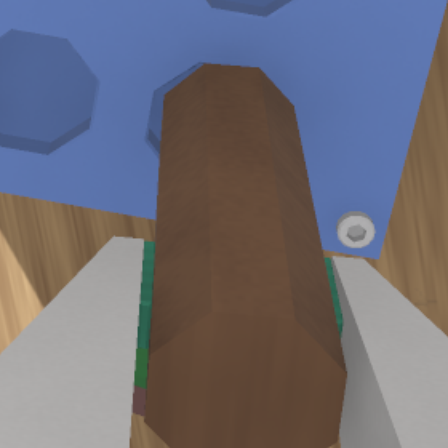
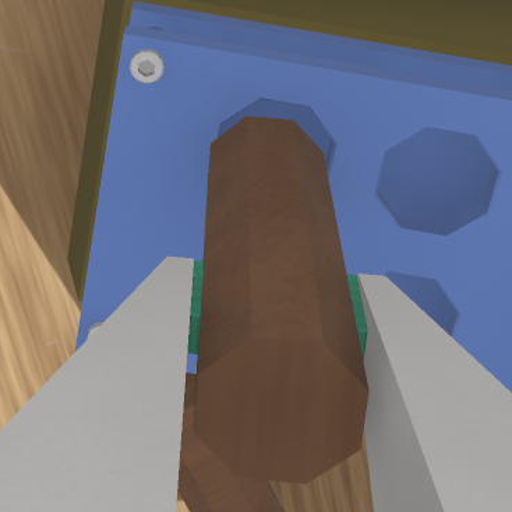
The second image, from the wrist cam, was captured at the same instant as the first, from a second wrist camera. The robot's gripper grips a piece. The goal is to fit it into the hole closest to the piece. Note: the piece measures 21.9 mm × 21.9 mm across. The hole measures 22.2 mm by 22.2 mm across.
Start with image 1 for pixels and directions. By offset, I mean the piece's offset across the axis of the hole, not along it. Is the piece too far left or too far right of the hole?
right

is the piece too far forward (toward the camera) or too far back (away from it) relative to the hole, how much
too far forward, 2 mm

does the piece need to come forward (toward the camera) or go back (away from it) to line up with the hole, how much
back, 2 mm

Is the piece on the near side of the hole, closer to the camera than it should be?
Yes
